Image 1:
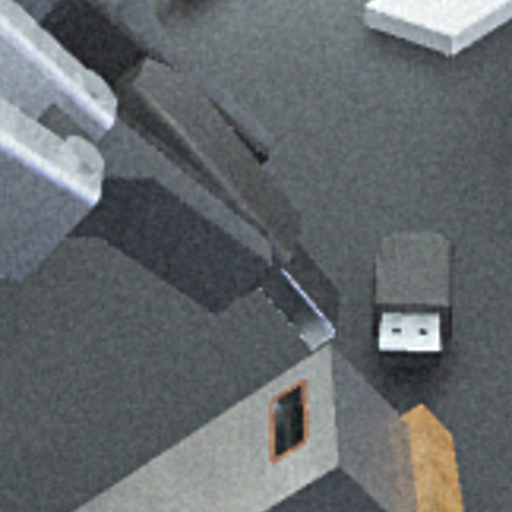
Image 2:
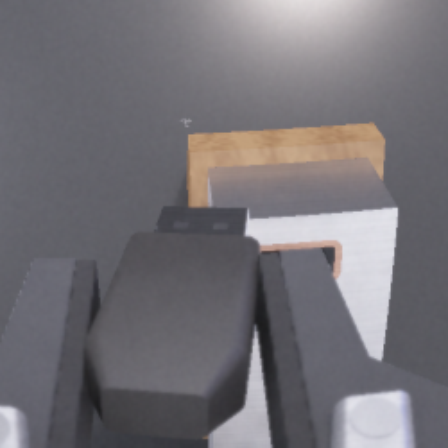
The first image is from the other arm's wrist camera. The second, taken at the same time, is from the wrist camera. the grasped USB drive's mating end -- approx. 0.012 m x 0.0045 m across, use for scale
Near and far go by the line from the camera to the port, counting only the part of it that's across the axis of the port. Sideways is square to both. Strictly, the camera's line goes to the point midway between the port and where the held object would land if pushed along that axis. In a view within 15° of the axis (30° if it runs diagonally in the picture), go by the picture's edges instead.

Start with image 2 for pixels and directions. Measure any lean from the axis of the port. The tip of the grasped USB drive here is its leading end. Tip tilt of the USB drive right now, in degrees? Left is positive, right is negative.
-9.2°

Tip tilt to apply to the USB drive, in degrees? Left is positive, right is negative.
+9.2°

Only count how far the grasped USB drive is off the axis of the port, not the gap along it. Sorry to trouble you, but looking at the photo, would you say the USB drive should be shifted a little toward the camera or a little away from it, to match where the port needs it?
away

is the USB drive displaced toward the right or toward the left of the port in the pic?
toward the left
